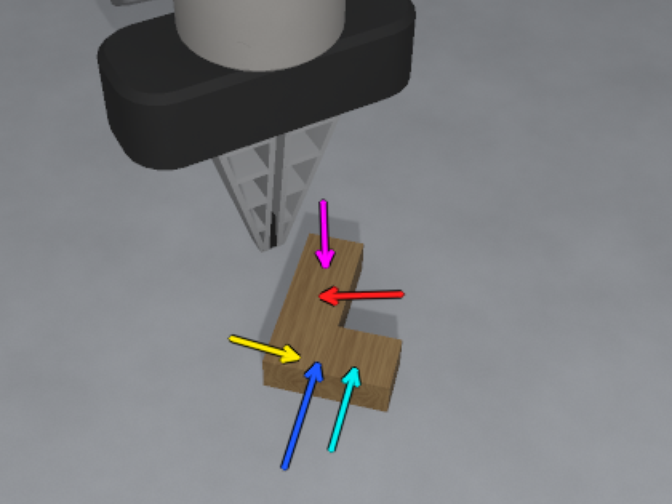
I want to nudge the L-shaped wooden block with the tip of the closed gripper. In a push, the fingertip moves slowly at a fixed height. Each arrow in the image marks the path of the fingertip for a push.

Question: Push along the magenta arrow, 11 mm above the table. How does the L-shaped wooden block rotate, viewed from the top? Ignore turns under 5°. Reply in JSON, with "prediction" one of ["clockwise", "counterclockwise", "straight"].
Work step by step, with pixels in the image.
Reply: The push goes from (323, 202) to (325, 265).
In the image, it goes mostly down.
The center of mass is at (327, 326).
The push's line passes through the center of mass.
Pushing down, through the center of mass, slides it with almost no turn.
Answer: {"prediction": "straight"}
